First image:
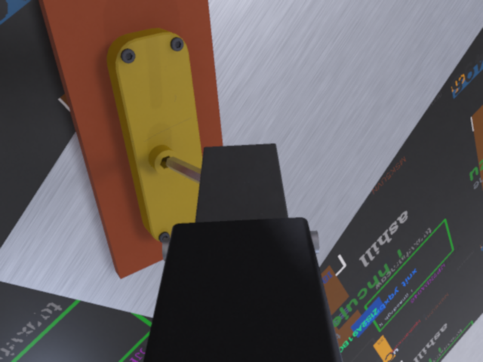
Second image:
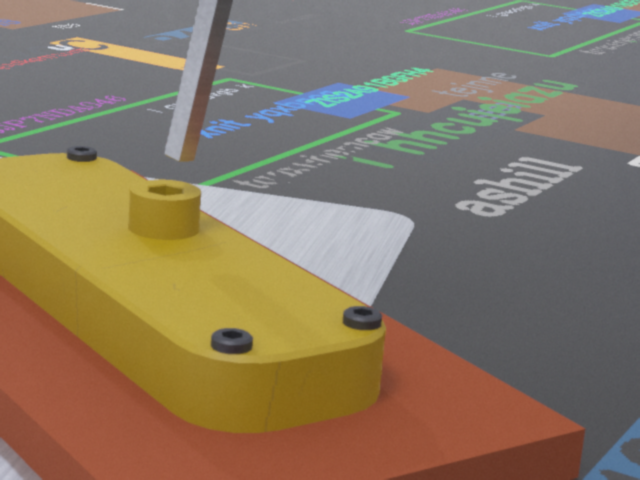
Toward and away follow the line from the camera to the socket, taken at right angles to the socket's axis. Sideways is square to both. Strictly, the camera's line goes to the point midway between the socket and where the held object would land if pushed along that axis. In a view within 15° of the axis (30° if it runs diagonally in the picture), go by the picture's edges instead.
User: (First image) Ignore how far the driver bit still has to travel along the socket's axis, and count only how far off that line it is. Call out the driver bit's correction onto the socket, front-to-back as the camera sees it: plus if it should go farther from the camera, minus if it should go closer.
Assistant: +3 mm
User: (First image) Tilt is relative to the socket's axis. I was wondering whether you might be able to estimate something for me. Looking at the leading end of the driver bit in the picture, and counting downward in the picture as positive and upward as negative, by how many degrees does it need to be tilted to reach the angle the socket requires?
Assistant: -5°
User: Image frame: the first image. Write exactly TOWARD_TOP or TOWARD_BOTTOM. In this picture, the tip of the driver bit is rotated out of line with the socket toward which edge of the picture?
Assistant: TOWARD_BOTTOM
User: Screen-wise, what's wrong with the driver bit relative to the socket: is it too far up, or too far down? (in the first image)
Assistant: It's too far up on the screen.
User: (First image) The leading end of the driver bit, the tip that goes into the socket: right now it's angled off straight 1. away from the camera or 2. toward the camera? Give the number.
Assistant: 1
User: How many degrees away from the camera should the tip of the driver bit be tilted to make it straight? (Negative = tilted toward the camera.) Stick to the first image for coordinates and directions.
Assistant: -13°
